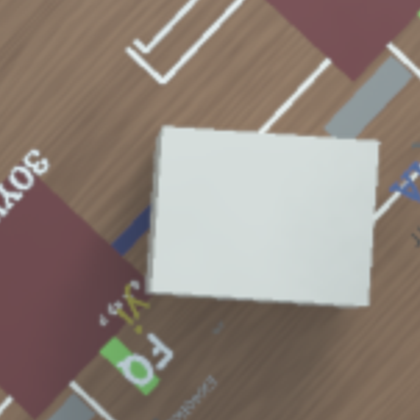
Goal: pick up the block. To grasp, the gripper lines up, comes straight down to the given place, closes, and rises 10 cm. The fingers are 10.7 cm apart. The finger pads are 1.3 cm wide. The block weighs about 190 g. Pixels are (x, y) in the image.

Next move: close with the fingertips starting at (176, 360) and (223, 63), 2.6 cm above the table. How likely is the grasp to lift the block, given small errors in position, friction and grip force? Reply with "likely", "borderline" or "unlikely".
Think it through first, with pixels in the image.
Way in: clear.
The fingers overlap it by 2.5 cm from their tips.
Width at the pads: 5.7 cm
Once gripped, the pads press on it head-on.
Weight: about 190 g
Center of mass: (258, 219), 2.1 cm horizontally from the middle of where it's gripped
The pads can hold that.
Answer: likely
